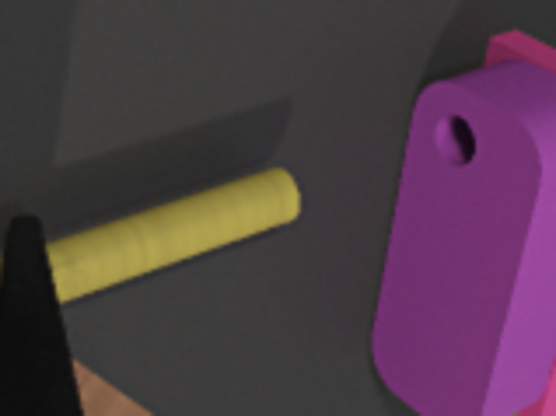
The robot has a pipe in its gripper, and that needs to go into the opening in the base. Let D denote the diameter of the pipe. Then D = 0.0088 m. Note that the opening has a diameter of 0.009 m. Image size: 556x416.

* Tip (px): (281, 194)
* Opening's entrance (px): (455, 140)
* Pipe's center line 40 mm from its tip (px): (64, 269)
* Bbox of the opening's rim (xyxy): [435, 113, 475, 166]
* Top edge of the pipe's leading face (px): (272, 168)
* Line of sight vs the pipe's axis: 55°
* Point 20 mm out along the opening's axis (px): (364, 171)
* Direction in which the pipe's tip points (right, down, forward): [0.85, -0.29, 0.44]
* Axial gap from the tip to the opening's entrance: 34.8 mm
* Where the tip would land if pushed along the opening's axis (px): (442, 138)
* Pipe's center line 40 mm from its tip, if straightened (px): (64, 269)
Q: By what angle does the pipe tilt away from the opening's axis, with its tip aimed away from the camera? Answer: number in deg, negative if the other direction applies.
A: 0
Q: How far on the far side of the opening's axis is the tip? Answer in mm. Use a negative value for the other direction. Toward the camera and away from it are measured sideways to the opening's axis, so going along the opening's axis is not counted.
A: 2.8
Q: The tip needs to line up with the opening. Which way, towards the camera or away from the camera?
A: Towards
